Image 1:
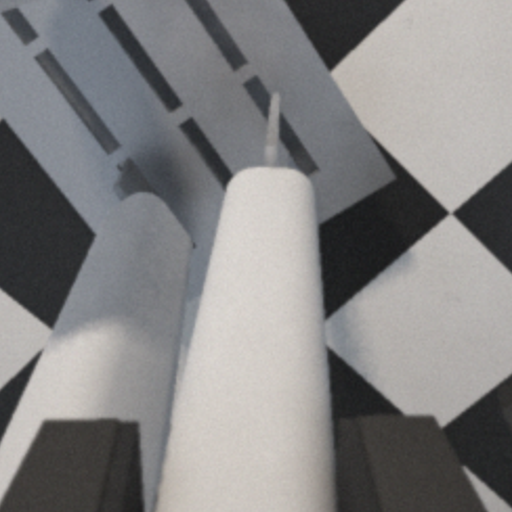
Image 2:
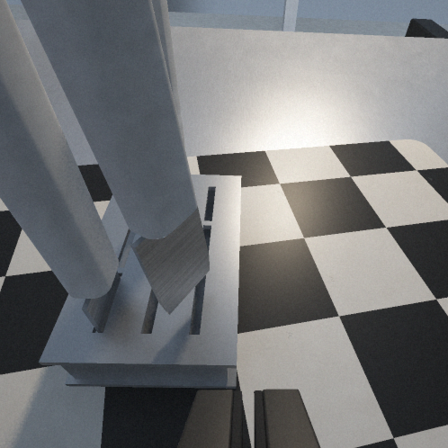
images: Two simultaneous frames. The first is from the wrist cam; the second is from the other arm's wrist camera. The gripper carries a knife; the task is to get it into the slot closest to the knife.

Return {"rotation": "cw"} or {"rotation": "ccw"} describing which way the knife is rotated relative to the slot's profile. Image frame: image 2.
{"rotation": "cw"}

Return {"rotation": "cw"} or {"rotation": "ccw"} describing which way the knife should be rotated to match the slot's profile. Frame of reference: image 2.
{"rotation": "ccw"}

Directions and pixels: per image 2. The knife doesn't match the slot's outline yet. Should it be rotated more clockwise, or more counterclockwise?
It should be rotated more counterclockwise.

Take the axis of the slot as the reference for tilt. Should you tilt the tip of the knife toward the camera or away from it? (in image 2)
away

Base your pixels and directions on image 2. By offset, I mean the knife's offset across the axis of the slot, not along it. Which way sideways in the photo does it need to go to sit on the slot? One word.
right

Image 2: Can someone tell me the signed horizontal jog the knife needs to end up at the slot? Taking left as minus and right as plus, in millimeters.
+2.4 mm

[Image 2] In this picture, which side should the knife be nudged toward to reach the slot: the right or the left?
It should be nudged toward the right.

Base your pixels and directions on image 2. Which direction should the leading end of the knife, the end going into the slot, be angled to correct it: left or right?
left

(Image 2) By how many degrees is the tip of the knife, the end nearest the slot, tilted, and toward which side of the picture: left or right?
5° to the right

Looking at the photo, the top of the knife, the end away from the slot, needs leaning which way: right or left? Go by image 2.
right
